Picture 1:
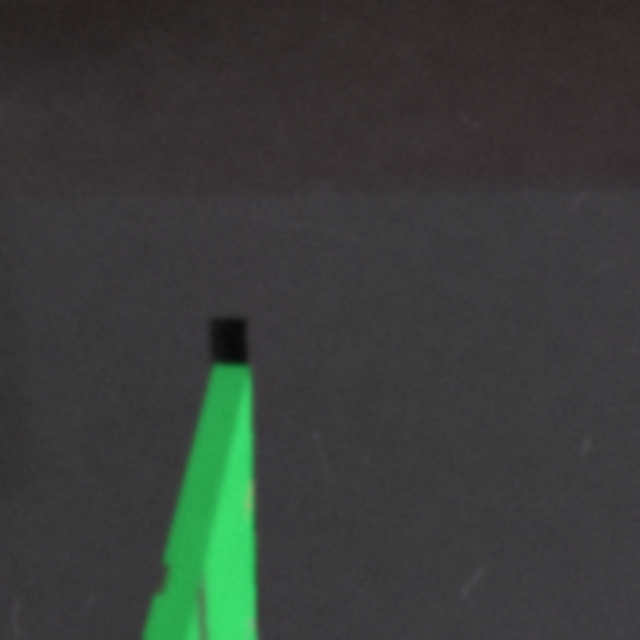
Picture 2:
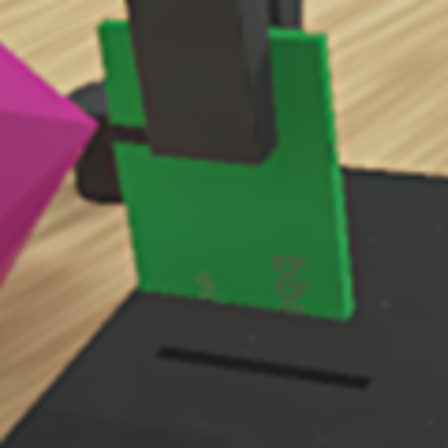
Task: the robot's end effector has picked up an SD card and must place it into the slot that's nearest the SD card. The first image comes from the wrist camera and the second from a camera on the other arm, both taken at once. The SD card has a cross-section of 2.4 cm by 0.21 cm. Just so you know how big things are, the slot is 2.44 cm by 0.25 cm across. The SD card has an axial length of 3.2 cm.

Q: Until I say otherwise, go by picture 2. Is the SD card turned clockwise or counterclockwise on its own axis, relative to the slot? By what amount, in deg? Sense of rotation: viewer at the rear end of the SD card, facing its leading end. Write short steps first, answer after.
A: Across its leading end, its midline runs from (142, 285) to (349, 315)
Matched to the slot, that would run from (141, 286) to (350, 314)
So it's rolled about 1° clockwise
Answer: Clockwise, 1 degree

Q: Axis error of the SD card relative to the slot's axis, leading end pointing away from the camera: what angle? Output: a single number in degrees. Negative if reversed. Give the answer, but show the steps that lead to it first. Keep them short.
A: Leading end at (242, 299)
10 mm back along its center line: (232, 220)
If it were straight, that would be at (234, 216)
The difference has a component of 2.9 px toward the camera
At about 4.36 px/mm, that's 2.9 / 4.36 = 0.7 mm
Its rear end leans asin(0.7 / 10) = 4° that way, so its leading end points away from the camera
Answer: 4

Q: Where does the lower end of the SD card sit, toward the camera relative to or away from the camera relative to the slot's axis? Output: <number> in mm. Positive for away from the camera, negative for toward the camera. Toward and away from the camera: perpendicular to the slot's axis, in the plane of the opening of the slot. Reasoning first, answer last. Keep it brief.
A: Picture 2: leading end at (242, 299), slot at (260, 367)
Picture 1: leading end at (236, 528), slot at (234, 476)
Let g be the gap along the axis, d the offset away from picture 2's camera, and s the offset to the right in picture 2
s ≈ -1.2 mm
In picture 2 it looks 7.2 mm out along the axis: 0.85 g + 0.53 d = 7.2
In picture 1 it looks 0.5 mm across the axis (right is positive): 0.86 d + 0.51 s = 0.5
Solving: g = 7.7 mm, d = 1.3 mm
Answer: 1.3

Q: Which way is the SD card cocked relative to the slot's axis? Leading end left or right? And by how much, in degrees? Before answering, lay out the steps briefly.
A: Leading end at (242, 299)
10 mm back along its center line: (232, 220)
If it were straight, that would be at (234, 216)
The difference has a component of 2.6 px left
At about 9.61 px/mm, that's 2.6 / 9.61 = 0.3 mm
Its rear end leans asin(0.3 / 10) = 2° that way, so its leading end points right
Answer: Right, 2 degrees

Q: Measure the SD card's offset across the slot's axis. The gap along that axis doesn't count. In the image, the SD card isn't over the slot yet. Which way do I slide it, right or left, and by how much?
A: Right, 1.2 mm
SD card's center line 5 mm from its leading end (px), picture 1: (226, 581)
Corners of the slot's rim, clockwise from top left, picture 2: (162, 345), (372, 377), (365, 390), (153, 357)
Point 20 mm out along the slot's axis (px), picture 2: (245, 202)
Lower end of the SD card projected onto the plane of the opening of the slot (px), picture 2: (248, 361)
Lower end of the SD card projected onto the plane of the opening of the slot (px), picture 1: (243, 455)

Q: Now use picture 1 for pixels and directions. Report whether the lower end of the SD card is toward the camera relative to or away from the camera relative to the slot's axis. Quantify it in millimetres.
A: Toward, 1.7 mm
